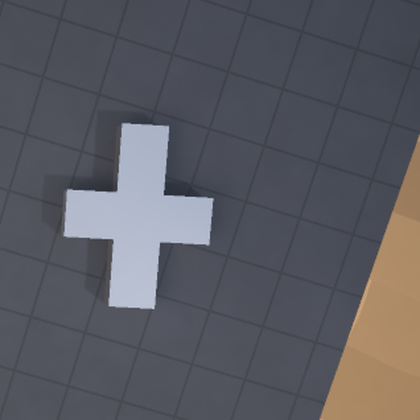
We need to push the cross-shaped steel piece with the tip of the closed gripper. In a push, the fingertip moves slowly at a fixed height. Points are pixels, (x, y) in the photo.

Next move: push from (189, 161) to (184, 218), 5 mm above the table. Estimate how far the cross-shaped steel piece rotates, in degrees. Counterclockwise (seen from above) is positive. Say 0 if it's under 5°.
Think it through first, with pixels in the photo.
In the photo, it goes mostly down.
The center of mass is at (135, 217).
The push's line passes right of the center of mass.
Pushing down, right of the center of mass, turns it clockwise.
Answer: -18
